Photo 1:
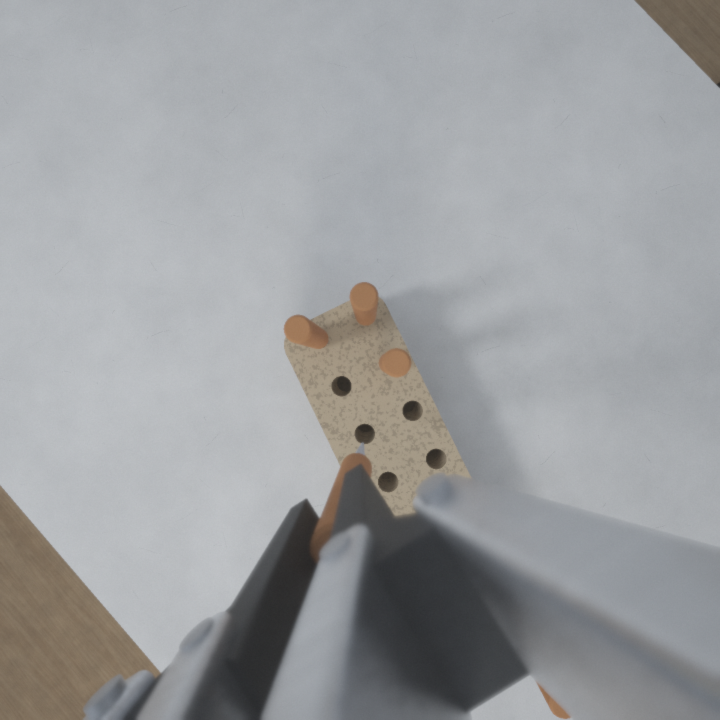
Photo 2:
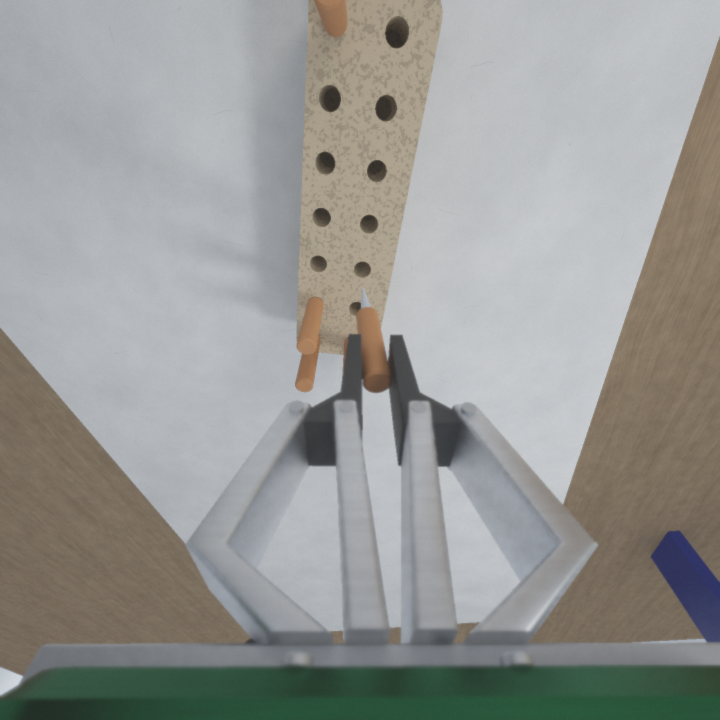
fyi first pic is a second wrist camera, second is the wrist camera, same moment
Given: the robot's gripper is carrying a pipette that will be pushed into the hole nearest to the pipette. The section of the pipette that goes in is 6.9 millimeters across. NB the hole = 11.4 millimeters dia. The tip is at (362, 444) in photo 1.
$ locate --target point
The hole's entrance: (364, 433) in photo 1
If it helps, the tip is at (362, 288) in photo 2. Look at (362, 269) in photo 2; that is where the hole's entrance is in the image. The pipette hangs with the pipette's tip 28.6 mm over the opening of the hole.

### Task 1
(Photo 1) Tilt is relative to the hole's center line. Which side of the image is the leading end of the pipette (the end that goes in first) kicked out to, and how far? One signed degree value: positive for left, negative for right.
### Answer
-2°
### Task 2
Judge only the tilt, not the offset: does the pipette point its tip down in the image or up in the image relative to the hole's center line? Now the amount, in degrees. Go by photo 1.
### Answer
2° up
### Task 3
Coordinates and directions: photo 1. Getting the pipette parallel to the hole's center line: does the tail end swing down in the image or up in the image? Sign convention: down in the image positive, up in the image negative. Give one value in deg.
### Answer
-2
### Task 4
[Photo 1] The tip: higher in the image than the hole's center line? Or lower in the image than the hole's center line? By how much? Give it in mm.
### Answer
1.0 mm higher
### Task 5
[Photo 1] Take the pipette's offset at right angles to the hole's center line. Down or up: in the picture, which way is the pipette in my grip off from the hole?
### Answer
up
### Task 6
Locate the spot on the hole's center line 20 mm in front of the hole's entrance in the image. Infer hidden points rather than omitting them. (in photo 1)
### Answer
(364, 442)
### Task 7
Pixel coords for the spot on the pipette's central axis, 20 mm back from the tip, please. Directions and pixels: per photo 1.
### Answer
(359, 456)
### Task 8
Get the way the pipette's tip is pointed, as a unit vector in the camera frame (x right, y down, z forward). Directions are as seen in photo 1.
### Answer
[0.07, -0.02, 1.00]
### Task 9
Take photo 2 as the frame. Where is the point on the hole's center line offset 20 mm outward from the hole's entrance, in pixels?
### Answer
(362, 281)
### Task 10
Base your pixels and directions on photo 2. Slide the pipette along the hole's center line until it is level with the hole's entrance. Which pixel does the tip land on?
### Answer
(362, 271)
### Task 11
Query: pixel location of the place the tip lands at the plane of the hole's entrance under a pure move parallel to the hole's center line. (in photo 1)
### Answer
(363, 432)
